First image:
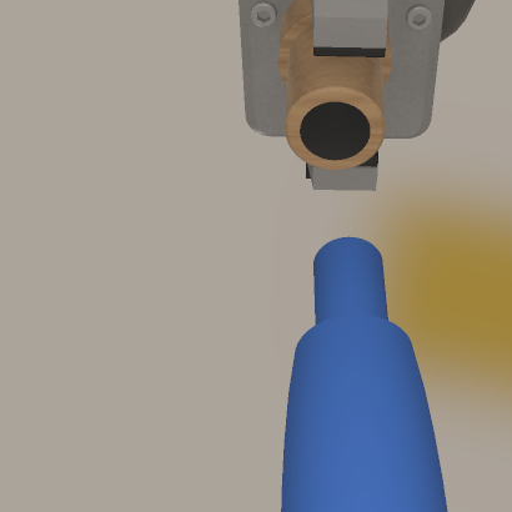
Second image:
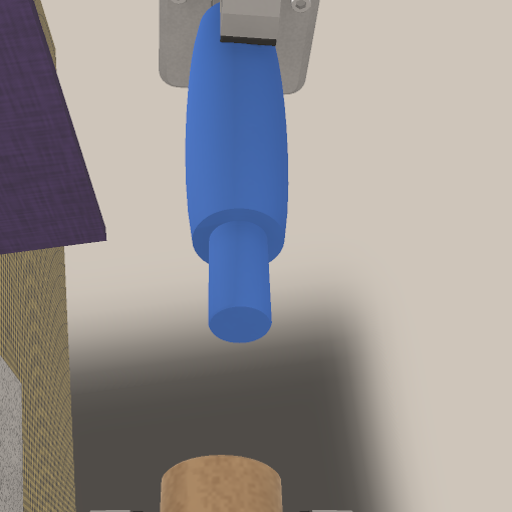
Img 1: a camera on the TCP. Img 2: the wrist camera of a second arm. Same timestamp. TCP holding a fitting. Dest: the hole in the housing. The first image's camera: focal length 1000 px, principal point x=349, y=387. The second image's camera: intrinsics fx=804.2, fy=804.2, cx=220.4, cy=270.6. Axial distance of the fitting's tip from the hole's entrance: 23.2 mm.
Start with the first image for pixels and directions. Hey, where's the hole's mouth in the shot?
x=335, y=131

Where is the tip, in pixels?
x=347, y=261

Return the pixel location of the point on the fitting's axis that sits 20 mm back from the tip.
x=355, y=383

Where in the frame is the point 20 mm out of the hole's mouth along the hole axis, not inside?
x=335, y=228

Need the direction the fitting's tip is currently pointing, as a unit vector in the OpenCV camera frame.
[-0.05, -0.77, 0.63]

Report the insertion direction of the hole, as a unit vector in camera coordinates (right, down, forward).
[-0.01, -0.78, 0.63]

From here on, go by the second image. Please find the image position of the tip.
x=240, y=325

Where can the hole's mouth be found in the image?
x=221, y=480

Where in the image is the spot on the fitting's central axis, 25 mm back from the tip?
x=237, y=197

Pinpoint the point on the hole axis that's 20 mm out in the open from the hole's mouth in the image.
x=221, y=338

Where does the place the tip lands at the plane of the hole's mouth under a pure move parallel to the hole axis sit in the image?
x=242, y=485

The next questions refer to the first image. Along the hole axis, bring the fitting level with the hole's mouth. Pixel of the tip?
x=346, y=147

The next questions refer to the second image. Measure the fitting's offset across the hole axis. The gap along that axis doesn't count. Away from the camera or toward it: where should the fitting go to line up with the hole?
Toward it

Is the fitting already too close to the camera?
No

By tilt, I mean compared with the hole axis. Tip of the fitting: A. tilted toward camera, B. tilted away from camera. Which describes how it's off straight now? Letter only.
A

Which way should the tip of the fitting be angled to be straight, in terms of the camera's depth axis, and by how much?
Away from the camera, 2°

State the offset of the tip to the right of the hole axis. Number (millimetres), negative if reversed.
+2.6
